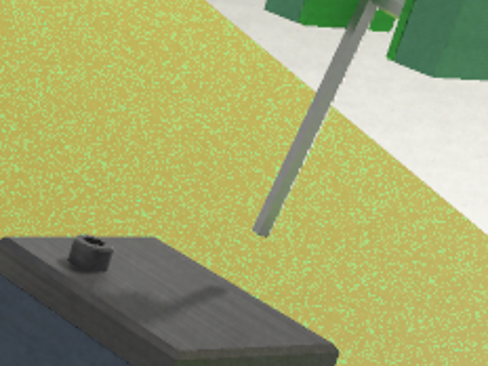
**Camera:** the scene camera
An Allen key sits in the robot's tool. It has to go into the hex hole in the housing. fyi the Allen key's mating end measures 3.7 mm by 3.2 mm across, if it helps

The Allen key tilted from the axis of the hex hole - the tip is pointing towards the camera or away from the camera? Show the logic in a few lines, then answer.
Tip at x=260, y=233
30 mm back along its center line: x=332, y=80
If it were straight, that would be at x=313, y=71
The difference has a component of 2.4 px towards the camera
At about 1.04 px/mm, that's 2.4 / 1.04 = 2.3 mm
Its back end leans asin(2.3 / 30) = 4° that way, so its tip points away from the camera
Final answer: away
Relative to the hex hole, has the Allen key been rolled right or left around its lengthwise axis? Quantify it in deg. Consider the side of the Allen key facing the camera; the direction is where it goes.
Can't tell exactly from this view: probably between 20° left and 29° right. I'd look again from closer, or from another side.
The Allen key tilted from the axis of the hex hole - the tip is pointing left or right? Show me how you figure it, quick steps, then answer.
Tip at x=260, y=233
30 mm back along its center line: x=332, y=80
If it were straight, that would be at x=313, y=71
The difference has a component of 20.5 px right
At about 5.79 px/mm, that's 20.5 / 5.79 = 3.5 mm
Its back end leans asin(3.5 / 30) = 7° that way, so its tip points left
Final answer: left
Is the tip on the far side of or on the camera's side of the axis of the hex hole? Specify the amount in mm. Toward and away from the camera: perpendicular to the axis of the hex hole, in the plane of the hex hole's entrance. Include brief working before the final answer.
Tip at x=260, y=233, hex hole at x=94, y=241
Gap along the axis ≈ 5.7 mm
Pushed straight in, it lands at x=250, y=262
Its miss has a component of 20.3 px away from the camera
Scale that way ≈ 1.53 px/mm
Offset = 20.3 / 1.53 = 13.3 mm
Final answer: far side, 13.3 mm
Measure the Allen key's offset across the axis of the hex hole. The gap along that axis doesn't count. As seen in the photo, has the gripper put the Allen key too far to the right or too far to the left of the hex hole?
It has put it too far to the right.
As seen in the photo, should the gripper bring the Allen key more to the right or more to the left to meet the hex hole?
It should bring it more to the left.
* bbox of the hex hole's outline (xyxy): [83, 237, 105, 245]
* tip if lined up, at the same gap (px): x=102, y=211
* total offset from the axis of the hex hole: 31.4 mm
